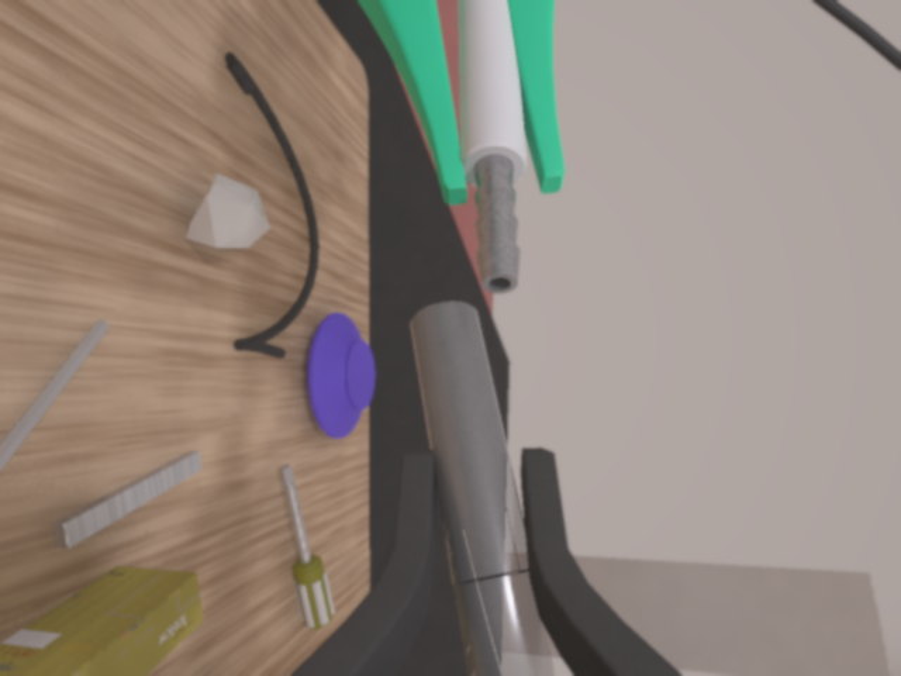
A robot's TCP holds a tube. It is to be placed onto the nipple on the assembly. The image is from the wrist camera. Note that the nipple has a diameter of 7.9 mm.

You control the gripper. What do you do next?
Tilt the tube's tail end 10 degrees left and 2 degrees towards the camera, pivoting on its leading end. Shift the tube 10 mm right and 9 mm towards the camera. Then guide it straight on.
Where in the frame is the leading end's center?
[443, 318]
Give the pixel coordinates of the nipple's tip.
[499, 284]
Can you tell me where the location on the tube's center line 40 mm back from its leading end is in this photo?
[486, 541]
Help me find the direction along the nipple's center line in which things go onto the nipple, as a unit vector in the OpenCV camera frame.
[0.00, -0.88, 0.48]
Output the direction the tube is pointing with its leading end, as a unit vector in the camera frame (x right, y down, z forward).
[-0.17, -0.88, 0.44]
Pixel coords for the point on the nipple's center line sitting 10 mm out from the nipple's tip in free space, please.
[502, 335]
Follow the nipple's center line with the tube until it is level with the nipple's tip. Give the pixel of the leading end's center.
[443, 312]
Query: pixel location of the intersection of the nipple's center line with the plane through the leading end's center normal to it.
[500, 289]
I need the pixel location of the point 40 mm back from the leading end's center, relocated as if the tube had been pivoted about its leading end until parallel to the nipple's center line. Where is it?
[442, 544]
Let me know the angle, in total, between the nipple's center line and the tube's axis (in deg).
10 degrees
